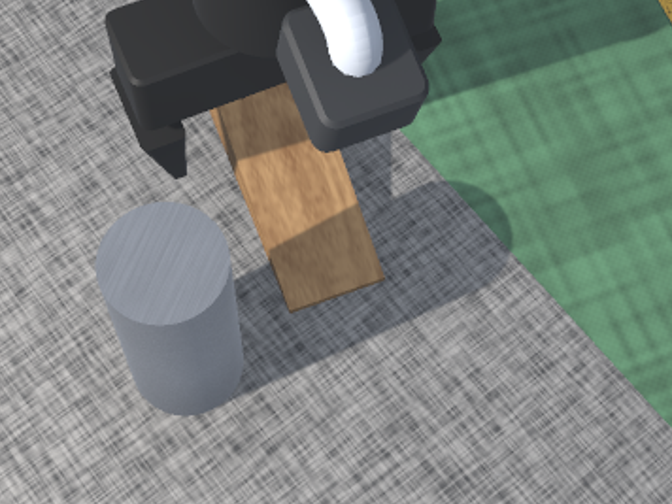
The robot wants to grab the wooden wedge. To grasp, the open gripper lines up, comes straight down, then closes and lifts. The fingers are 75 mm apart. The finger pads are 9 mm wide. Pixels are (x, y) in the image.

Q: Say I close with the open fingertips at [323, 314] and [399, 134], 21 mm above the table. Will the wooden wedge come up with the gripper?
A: No.
